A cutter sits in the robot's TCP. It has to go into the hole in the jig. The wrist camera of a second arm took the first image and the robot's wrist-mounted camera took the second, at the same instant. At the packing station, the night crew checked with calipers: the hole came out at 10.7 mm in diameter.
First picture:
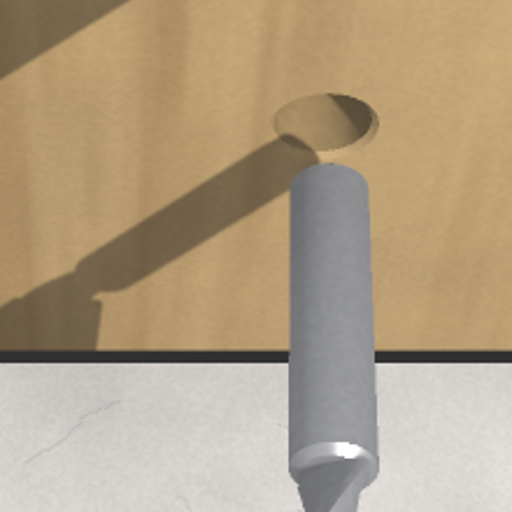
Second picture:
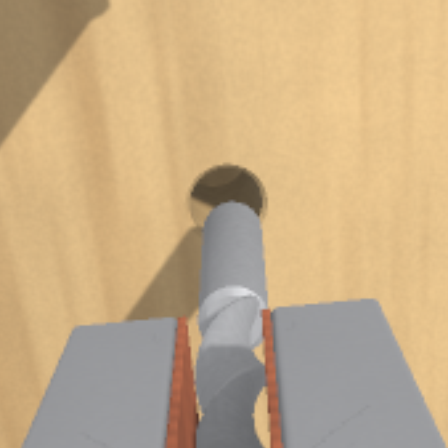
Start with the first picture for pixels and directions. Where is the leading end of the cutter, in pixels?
[329, 184]
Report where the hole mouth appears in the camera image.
[323, 127]
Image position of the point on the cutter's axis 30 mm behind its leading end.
[332, 420]
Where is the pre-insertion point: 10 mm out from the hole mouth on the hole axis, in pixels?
[330, 204]
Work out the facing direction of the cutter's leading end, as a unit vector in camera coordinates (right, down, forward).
[0.07, -0.66, 0.75]
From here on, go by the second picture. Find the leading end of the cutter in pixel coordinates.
[232, 230]
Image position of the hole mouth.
[226, 205]
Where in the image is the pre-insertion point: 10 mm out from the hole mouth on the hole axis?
[233, 235]
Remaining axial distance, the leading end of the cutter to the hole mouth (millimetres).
7.2 mm
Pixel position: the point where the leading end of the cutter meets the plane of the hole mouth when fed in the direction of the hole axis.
[227, 209]
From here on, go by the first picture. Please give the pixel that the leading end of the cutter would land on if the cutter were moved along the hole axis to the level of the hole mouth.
[324, 130]
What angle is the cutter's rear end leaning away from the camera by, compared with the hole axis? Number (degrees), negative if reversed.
-9
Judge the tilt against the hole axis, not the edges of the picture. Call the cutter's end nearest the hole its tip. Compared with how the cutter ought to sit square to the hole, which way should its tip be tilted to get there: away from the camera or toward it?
Toward it
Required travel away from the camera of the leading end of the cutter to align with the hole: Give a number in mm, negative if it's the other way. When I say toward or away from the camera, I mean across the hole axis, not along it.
-0.5
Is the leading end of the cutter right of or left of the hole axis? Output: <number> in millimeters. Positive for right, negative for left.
0.1
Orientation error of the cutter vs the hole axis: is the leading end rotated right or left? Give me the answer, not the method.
Right
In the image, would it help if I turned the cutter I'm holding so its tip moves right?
No
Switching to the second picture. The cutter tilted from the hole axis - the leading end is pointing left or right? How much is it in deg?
Right, 3°
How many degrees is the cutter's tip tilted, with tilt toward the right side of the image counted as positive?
3°
